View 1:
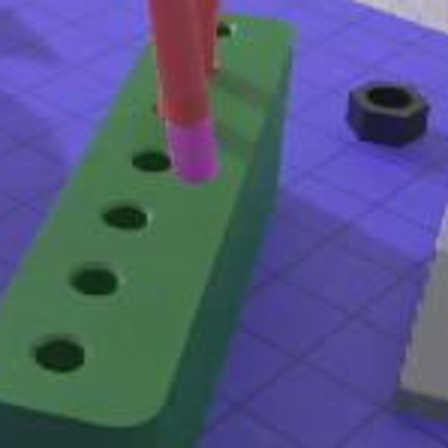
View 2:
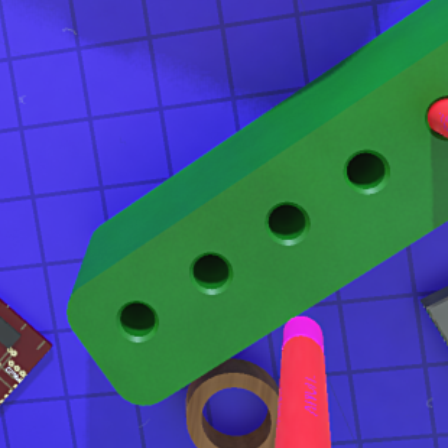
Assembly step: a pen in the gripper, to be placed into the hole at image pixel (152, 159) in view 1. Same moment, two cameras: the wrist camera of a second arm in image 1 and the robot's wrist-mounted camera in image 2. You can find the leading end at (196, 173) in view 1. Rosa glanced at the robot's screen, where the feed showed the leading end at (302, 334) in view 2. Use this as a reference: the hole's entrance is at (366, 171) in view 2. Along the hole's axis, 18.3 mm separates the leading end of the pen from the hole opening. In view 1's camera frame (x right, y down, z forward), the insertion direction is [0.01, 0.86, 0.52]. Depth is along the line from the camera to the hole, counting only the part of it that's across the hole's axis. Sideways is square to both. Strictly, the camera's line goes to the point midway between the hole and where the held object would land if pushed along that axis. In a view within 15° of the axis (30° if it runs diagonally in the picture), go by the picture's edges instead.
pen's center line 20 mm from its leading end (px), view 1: (181, 77)
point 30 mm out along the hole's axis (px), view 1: (160, 29)
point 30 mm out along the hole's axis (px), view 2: (406, 211)
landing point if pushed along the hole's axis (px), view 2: (290, 297)
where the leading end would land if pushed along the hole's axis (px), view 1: (190, 257)
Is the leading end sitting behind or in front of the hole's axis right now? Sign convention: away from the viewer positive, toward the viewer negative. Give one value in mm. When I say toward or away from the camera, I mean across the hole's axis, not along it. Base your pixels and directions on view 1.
-33.6
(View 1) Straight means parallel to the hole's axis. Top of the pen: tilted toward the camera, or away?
Toward
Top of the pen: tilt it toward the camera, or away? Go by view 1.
Away
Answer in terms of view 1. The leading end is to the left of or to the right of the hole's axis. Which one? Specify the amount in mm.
right, 8.6 mm
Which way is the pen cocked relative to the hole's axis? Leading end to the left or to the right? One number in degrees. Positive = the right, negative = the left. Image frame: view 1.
+11
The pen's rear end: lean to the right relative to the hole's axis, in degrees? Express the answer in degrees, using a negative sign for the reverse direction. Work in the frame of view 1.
-11
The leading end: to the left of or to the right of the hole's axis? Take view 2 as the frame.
left
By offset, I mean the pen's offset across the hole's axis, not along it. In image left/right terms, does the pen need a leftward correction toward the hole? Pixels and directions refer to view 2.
No
